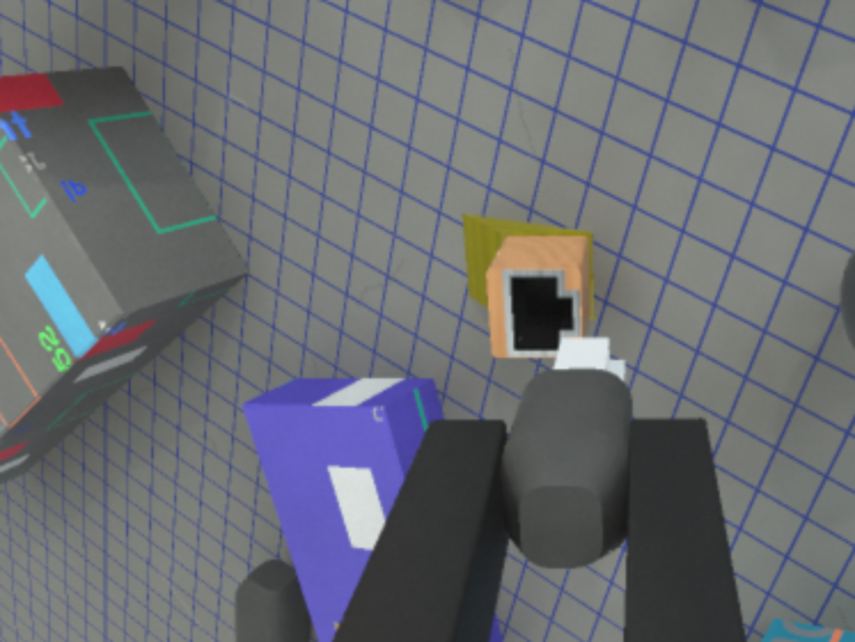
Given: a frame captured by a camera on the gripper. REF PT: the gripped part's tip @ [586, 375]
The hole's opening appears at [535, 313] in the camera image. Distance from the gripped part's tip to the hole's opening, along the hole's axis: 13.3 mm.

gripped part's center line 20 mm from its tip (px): [575, 444]
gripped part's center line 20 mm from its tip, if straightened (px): [575, 446]
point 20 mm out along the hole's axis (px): [516, 368]
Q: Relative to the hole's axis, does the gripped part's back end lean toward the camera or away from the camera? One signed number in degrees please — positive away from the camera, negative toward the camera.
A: -0.6
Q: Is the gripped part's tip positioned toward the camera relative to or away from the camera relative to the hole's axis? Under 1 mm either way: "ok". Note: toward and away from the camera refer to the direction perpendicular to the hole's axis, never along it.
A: away
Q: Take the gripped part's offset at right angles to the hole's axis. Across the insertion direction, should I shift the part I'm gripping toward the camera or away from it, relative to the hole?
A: I should shift it toward the camera.
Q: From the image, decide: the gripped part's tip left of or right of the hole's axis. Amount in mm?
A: 9 mm right
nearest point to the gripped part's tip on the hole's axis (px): [523, 347]
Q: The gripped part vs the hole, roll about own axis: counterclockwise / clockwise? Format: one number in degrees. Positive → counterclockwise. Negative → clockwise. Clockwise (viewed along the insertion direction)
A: 0.0
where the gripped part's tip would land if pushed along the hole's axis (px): [592, 339]
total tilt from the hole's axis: 0.7 degrees
